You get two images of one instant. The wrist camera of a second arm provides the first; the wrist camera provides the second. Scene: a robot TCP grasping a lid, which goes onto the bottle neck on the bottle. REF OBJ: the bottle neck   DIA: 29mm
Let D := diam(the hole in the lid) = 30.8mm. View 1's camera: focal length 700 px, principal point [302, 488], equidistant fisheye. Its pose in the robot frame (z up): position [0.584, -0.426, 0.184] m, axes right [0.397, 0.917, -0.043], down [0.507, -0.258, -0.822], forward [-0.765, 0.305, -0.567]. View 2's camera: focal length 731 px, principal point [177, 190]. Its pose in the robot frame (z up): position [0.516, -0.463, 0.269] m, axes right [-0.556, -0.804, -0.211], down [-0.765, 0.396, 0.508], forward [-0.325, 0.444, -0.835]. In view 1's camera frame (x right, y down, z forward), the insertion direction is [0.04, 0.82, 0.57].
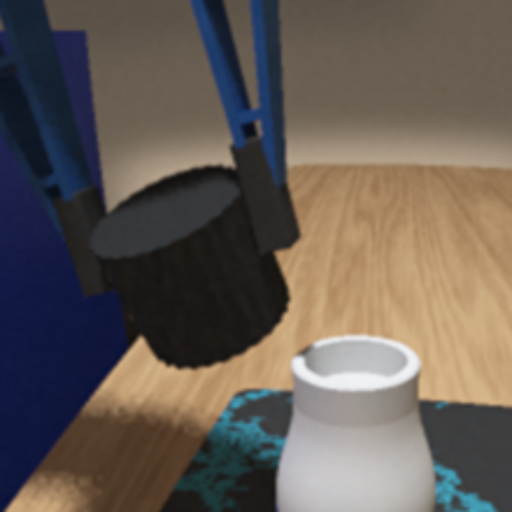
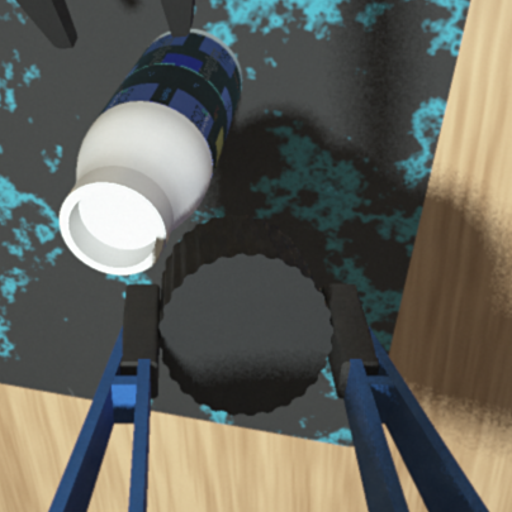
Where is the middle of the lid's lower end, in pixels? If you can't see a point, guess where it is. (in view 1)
[218, 317]

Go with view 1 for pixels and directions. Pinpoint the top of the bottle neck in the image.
[355, 359]

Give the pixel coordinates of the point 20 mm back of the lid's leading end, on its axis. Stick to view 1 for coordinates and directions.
[186, 250]

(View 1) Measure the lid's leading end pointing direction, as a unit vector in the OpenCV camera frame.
[0.30, 0.60, 0.74]

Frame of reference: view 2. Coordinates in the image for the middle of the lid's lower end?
[234, 284]

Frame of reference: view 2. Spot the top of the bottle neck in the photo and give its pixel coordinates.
[111, 231]

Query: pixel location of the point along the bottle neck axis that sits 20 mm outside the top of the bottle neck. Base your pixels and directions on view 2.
[87, 278]

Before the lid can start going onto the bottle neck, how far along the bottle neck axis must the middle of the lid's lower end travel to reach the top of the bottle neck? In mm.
6.9 mm

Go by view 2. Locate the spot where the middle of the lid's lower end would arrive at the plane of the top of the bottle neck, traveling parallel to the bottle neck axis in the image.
[238, 267]

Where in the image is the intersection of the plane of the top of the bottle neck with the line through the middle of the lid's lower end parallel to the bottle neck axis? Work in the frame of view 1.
[221, 343]

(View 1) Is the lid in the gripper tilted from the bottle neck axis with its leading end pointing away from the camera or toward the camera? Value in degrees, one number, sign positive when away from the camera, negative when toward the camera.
15.8

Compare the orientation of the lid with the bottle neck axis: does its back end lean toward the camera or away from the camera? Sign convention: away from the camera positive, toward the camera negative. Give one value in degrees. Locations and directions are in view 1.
-15.8

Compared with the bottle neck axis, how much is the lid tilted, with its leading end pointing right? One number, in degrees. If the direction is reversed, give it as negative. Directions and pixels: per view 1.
15.6

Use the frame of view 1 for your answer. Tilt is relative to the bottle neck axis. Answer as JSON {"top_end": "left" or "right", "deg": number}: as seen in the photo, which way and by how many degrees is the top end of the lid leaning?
{"top_end": "left", "deg": 15.6}

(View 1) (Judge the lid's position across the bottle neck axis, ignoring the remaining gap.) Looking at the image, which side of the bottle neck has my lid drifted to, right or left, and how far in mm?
Left, 31.1 mm

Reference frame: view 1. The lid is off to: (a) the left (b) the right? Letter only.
a

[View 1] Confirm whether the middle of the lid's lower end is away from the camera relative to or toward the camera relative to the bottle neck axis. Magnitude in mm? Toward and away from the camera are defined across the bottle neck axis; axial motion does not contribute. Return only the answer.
14.2 mm away

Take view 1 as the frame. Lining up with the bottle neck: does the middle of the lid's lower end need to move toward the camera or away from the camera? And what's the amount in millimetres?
14.2 mm toward
